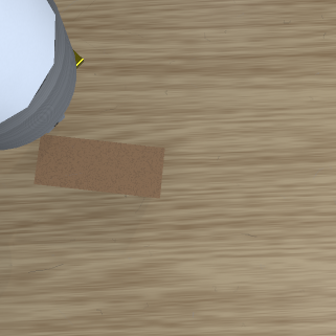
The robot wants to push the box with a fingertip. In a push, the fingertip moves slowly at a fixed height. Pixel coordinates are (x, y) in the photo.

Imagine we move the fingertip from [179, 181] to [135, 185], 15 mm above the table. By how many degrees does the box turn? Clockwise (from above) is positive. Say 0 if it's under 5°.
19
